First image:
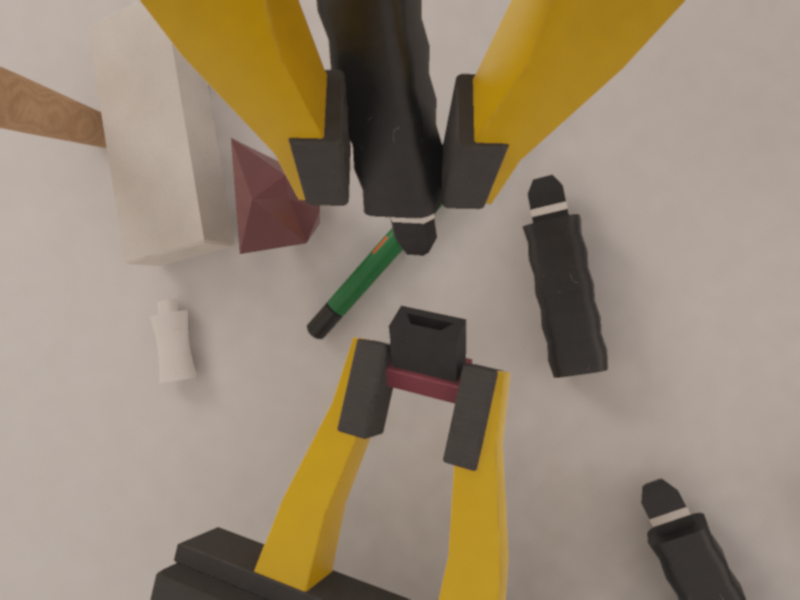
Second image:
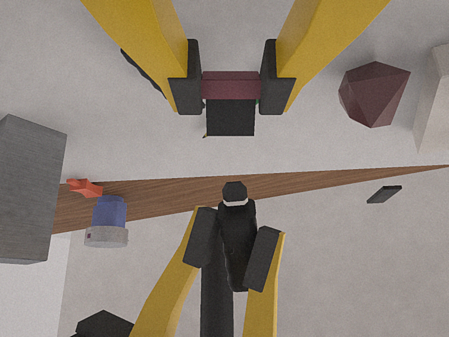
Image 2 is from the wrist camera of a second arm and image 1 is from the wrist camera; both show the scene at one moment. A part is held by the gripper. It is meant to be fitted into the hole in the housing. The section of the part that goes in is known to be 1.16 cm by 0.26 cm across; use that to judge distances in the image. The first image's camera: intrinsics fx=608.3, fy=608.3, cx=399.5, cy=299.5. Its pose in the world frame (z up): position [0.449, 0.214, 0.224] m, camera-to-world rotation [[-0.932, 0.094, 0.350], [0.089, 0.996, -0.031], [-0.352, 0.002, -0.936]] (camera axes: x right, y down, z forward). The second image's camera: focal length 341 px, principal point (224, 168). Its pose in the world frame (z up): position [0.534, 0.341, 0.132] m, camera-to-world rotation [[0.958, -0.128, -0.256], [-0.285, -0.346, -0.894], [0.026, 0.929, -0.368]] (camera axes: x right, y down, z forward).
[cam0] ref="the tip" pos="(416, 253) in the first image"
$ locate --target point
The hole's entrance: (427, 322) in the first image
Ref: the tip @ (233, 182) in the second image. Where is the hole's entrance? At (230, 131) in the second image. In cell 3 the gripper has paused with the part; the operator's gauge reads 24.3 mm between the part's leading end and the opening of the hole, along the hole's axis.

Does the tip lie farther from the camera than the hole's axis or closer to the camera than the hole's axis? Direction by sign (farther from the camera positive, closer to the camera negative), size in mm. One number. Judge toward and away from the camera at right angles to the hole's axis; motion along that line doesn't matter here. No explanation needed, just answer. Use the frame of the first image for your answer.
-1.2

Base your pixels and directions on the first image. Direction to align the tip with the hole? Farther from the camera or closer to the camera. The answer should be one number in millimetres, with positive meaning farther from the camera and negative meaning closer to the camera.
1.2
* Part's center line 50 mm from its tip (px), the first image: (378, 47)
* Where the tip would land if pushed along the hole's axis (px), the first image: (419, 325)
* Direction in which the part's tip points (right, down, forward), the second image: [-0.11, -0.86, -0.50]
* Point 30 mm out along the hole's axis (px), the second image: (229, 190)

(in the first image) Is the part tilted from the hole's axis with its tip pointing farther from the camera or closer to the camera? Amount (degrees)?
Closer, 2°

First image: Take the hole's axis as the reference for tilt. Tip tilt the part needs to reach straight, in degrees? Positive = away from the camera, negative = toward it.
+2°
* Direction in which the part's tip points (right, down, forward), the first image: [0.17, 0.78, 0.60]

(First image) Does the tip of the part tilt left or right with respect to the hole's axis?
Right

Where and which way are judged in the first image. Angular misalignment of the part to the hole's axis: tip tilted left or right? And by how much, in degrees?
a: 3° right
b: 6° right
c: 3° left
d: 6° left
b
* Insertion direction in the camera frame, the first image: [0.06, 0.77, 0.64]
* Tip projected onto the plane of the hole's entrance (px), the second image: (234, 133)

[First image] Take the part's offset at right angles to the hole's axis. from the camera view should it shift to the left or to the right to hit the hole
to the right

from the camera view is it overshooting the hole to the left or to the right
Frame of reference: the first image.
to the left

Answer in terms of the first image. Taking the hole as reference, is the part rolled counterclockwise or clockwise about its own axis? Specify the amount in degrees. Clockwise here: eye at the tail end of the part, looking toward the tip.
Counterclockwise, 1°
